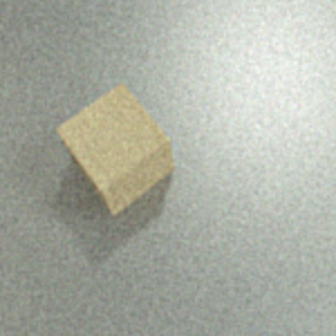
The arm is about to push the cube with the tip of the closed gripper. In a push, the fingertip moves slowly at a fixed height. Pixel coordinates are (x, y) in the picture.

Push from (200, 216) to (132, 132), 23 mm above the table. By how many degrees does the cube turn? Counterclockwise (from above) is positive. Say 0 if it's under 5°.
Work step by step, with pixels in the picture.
In the picture, it goes mostly up.
The center of mass is at (117, 149). Projected to the push's height, it's at (115, 143).
The push's line passes right of the center of mass.
Pushing up, right of the center of mass, turns it counterclockwise.
Answer: 28
